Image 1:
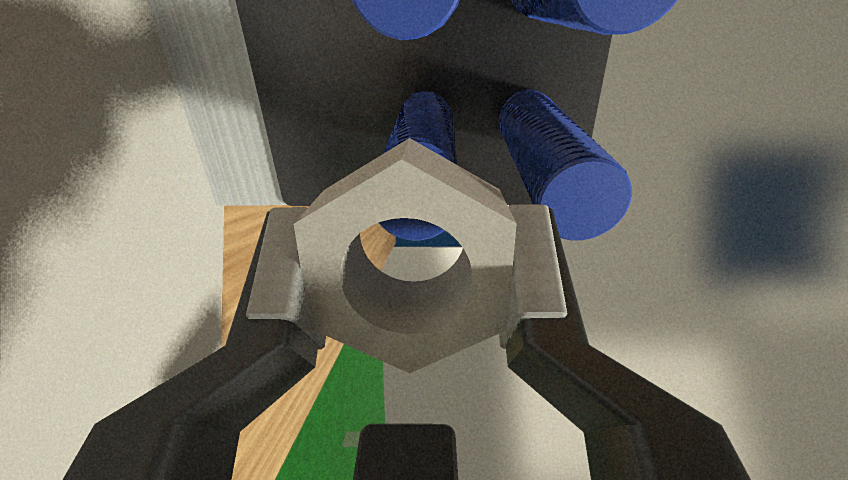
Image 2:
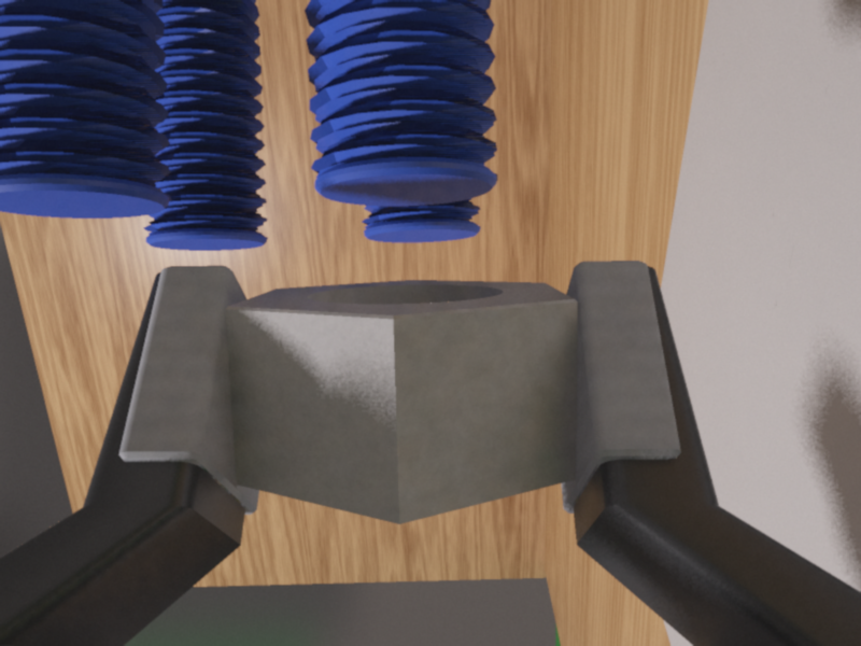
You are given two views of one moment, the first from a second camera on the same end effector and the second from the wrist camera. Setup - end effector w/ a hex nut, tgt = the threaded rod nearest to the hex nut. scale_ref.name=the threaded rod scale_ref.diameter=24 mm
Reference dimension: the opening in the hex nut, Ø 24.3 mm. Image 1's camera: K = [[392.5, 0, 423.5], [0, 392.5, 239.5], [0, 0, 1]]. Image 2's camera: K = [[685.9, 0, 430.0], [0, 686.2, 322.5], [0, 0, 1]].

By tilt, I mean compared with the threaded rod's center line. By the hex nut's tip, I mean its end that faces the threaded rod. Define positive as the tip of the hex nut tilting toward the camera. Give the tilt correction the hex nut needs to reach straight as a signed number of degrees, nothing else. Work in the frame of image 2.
-7
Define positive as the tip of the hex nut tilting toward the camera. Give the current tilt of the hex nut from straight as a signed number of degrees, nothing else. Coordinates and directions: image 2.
7
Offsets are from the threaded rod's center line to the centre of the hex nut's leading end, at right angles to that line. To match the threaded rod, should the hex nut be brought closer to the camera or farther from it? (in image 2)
Farther
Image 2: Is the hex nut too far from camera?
No
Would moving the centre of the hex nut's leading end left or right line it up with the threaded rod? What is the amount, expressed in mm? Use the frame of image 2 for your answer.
right, 1 mm
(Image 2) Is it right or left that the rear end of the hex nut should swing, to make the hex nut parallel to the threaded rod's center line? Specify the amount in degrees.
right, 1°
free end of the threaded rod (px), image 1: [413, 203]
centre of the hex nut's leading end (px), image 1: [412, 235]
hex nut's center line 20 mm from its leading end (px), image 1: [406, 278]
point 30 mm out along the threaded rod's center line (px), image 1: [403, 273]
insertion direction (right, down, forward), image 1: [0.04, -0.52, 0.85]
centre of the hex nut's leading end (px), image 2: [405, 293]
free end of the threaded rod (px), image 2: [406, 192]
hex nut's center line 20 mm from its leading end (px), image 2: [410, 447]
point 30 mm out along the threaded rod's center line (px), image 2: [415, 427]
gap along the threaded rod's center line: 13 mm
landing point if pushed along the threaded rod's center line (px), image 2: [402, 189]
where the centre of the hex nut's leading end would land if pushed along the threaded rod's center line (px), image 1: [415, 210]
